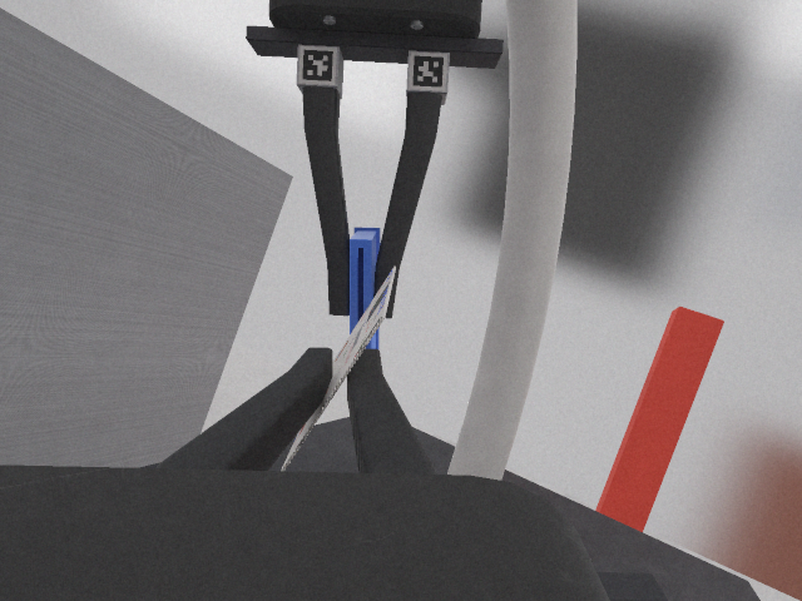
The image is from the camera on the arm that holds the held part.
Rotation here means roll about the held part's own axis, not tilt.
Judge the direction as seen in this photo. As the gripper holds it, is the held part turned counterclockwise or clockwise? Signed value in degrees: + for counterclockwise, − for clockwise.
-32
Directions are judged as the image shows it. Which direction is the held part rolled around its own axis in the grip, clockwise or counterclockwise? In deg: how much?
Clockwise, 32°
